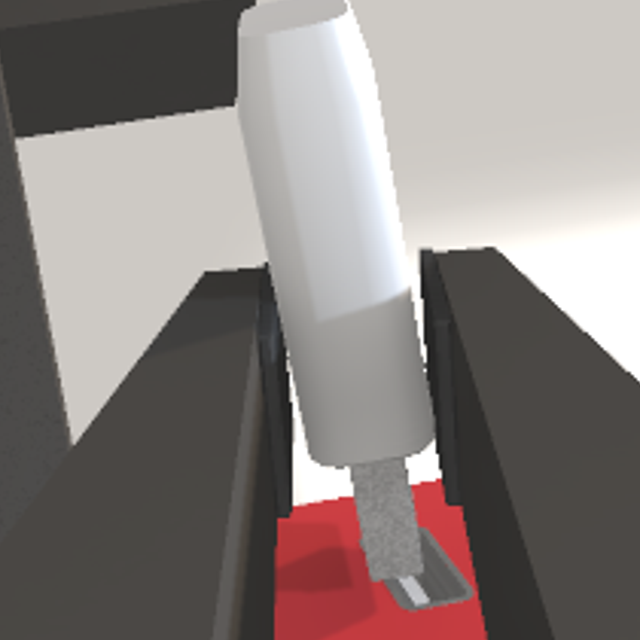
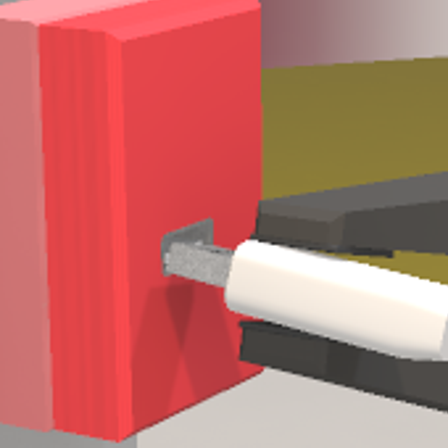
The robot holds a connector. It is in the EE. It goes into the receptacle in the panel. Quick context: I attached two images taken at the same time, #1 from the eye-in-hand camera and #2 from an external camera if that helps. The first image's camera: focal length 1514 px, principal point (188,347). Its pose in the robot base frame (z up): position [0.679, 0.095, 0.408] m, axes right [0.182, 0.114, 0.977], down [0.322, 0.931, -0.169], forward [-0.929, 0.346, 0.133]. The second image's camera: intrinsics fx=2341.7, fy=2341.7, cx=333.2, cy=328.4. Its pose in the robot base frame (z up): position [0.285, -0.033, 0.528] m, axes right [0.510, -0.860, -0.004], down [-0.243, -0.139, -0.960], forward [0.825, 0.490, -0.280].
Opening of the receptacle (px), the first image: (414,566)
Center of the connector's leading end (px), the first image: (393,544)
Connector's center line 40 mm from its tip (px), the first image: (309,98)
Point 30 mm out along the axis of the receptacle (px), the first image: (390,233)
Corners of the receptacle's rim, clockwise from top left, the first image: (363,539), (419,528), (469,595), (408,607)
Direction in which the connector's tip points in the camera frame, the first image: [0.21, 0.91, 0.36]
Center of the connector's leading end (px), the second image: (188,258)
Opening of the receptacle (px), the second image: (187,246)
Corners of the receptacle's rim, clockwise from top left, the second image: (163,238), (211,221), (211,254), (164,273)
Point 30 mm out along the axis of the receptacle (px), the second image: (361,272)
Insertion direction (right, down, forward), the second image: [-0.86, -0.14, 0.49]
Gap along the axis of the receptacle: 1.4 mm
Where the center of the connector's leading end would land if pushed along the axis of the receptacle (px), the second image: (180,256)
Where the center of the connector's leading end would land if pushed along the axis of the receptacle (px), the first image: (394,558)
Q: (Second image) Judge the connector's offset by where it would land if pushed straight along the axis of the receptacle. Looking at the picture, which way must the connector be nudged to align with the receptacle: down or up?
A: Up
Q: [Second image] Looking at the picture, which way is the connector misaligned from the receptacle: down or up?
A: Down
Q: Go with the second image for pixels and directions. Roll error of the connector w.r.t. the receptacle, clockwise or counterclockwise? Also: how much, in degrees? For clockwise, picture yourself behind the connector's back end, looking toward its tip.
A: Clockwise, 14.8°
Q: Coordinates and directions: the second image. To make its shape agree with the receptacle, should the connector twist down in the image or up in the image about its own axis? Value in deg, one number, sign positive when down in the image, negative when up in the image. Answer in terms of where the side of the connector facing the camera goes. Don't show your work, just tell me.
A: 14.8
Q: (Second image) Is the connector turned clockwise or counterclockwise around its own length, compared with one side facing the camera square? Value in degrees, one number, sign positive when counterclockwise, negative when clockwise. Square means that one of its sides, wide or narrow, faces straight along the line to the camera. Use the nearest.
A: 6.1
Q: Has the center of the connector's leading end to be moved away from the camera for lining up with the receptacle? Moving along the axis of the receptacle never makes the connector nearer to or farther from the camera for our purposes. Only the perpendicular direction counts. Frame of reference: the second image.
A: Yes
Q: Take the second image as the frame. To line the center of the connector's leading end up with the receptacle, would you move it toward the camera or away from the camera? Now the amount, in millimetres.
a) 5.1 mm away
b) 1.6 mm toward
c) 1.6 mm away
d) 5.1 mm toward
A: c
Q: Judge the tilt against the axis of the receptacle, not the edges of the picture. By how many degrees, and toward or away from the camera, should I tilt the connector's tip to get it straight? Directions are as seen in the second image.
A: 1.6 degrees, away from the camera.
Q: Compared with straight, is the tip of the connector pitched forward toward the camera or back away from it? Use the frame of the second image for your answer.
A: The tip is pitched forward toward the camera.
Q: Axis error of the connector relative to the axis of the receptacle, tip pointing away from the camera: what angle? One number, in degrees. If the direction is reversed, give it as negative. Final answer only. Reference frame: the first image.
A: 1.5
